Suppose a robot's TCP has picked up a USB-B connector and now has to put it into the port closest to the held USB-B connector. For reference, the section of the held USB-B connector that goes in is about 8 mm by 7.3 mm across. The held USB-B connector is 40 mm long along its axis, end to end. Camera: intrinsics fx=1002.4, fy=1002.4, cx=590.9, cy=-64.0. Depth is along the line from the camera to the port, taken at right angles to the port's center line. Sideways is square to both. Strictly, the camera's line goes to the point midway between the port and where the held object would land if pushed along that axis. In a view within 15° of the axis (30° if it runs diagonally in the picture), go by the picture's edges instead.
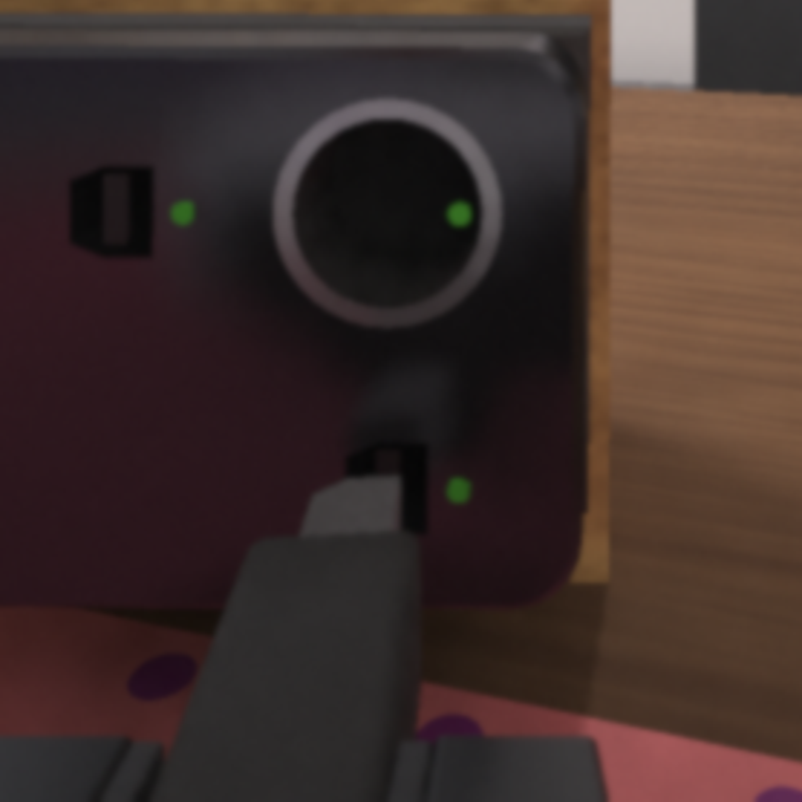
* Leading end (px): x=357, y=523
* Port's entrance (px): x=386, y=488
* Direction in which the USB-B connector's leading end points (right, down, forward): [-0.10, 0.00, 1.00]
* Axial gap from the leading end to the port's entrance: 6 mm
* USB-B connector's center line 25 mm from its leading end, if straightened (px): x=260, y=764
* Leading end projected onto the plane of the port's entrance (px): x=371, y=488
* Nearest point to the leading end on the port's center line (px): x=373, y=524

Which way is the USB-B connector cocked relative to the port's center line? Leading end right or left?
Left

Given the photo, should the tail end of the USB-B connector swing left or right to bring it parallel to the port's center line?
Left
